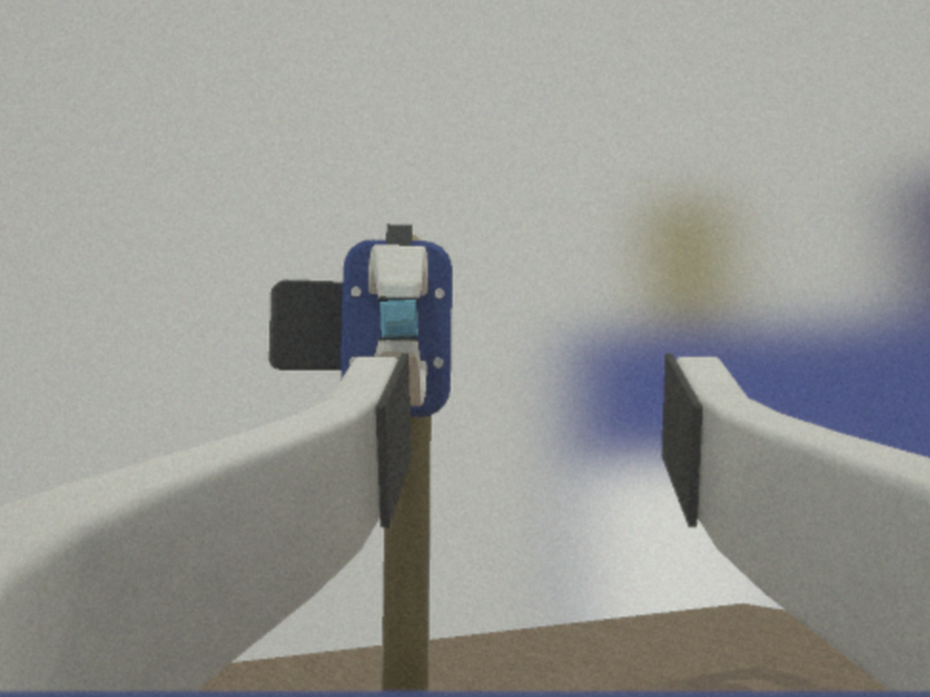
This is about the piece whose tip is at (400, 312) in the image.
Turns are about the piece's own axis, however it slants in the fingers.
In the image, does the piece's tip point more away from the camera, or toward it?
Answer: Toward
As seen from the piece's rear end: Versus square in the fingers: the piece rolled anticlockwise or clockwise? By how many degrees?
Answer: 4 degrees clockwise
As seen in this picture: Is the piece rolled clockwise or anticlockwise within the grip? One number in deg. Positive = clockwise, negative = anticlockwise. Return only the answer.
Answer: -4
